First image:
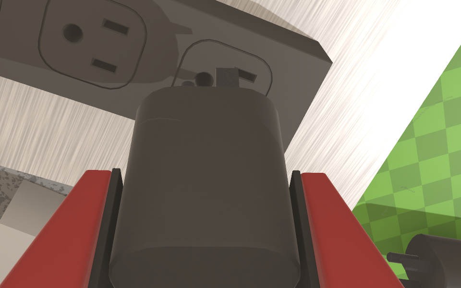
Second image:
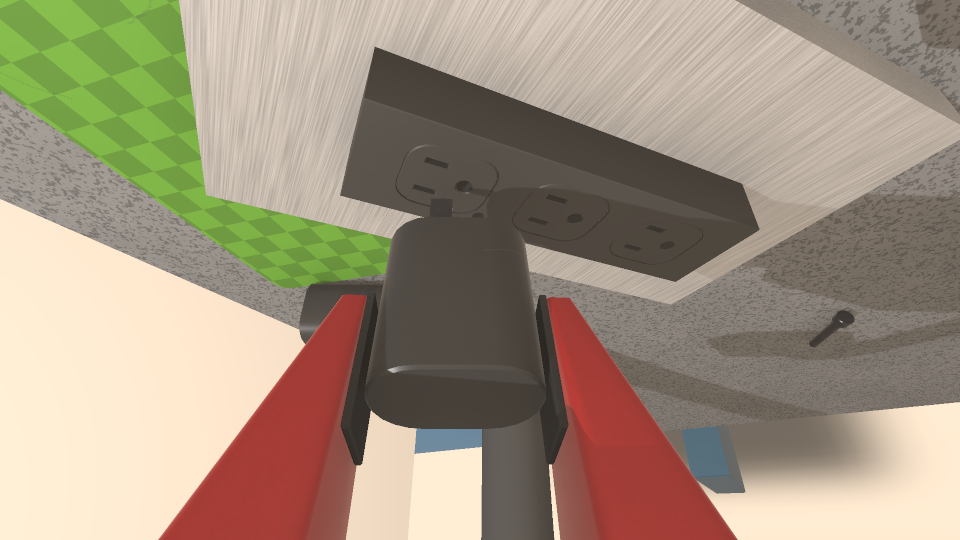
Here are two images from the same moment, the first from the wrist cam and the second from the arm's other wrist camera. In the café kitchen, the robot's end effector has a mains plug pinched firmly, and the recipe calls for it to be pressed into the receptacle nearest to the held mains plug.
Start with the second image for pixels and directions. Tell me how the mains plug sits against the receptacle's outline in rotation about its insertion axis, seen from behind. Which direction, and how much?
Counterclockwise, 20 degrees
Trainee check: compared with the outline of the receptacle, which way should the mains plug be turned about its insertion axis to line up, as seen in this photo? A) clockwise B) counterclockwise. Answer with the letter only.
A
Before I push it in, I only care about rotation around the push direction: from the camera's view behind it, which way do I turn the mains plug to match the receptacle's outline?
Clockwise
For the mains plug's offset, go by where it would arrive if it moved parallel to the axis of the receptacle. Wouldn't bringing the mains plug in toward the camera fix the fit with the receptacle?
Yes
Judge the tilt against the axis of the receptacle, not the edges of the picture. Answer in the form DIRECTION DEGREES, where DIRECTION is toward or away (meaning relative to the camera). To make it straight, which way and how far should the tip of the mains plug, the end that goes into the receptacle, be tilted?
toward 15
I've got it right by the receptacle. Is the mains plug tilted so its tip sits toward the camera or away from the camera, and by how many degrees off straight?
Tip away from the camera, 15°
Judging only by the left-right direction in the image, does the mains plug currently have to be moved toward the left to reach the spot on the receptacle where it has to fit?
Yes
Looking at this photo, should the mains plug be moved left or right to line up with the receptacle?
It should be moved left.
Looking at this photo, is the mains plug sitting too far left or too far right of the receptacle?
It's sitting too far right.
